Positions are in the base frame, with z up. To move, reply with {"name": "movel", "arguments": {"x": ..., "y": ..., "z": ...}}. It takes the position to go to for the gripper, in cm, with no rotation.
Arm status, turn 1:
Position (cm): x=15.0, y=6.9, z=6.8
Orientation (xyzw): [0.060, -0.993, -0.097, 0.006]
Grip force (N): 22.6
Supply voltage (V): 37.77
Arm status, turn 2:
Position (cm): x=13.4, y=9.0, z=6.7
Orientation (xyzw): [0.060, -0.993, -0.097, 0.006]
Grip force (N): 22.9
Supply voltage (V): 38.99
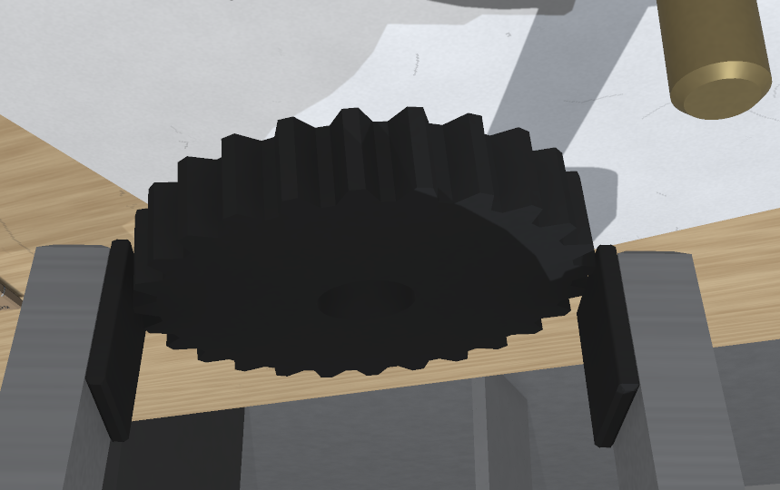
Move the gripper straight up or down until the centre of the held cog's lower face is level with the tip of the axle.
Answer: {"name": "movel", "arguments": {"x": 13.4, "y": 9.0, "z": 5.7}}
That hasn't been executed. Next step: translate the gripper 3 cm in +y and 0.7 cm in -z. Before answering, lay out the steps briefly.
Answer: Now at x=13.4, y=9.0, z=6.7
Move by x=0.0, y=3.0, z=-0.7
x: 13.4 + 0.0 = 13.4
y: 9.0 + 3.0 = 12.0
z: 6.7 - 0.7 = 6.0
Answer: {"name": "movel", "arguments": {"x": 13.4, "y": 12.0, "z": 6.0}}
